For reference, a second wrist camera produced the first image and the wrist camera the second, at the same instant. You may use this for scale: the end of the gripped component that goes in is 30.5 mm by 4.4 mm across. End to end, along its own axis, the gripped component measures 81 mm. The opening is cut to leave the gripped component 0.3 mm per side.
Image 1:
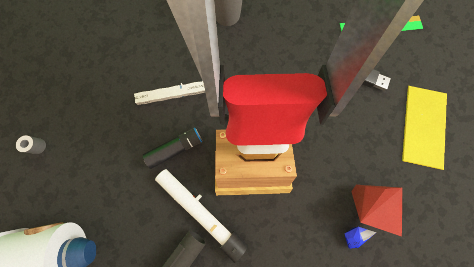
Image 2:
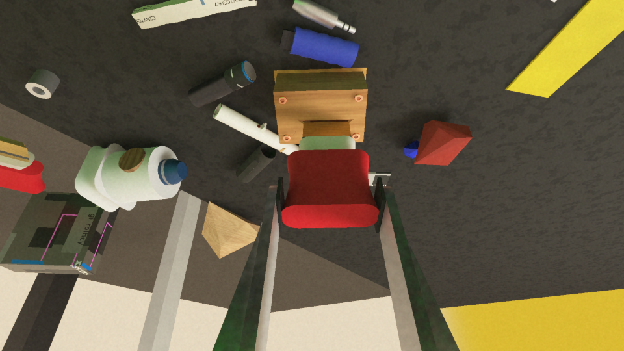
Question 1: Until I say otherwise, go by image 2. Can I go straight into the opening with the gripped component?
Yes. It's lined up and straight, so push it straight in.
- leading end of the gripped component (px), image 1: [259, 156]
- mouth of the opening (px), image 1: [259, 157]
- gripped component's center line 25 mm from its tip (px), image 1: [262, 142]
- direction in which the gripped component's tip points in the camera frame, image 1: [0.00, 0.46, 0.89]
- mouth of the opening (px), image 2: [325, 124]
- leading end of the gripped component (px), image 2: [326, 124]
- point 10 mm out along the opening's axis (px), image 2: [326, 132]
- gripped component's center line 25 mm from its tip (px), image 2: [327, 146]
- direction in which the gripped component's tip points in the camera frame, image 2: [0.01, -0.66, 0.75]
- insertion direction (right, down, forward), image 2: [0.01, -0.66, 0.75]
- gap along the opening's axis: 1.1 mm
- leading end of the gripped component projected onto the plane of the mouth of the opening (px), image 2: [326, 123]
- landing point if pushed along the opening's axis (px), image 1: [259, 157]
